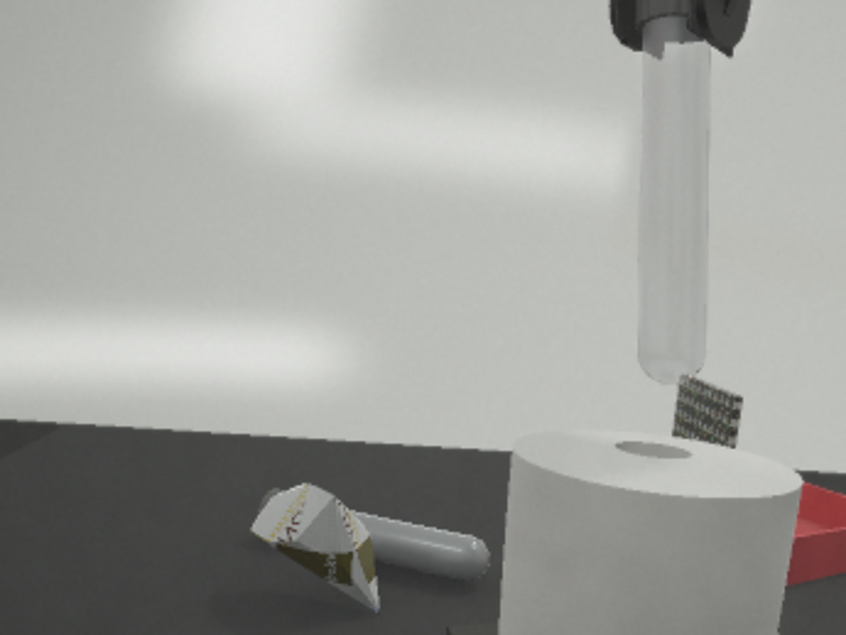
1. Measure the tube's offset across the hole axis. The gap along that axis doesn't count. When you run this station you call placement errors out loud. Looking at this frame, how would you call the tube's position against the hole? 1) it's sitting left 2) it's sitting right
2

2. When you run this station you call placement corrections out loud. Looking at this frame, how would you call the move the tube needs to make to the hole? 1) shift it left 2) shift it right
1

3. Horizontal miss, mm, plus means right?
2.3 mm

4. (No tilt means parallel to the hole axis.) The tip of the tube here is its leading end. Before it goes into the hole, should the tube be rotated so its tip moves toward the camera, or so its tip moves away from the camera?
It should be rotated so its tip moves away from the camera.

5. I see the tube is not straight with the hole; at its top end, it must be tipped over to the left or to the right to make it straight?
It must be tipped to the right.
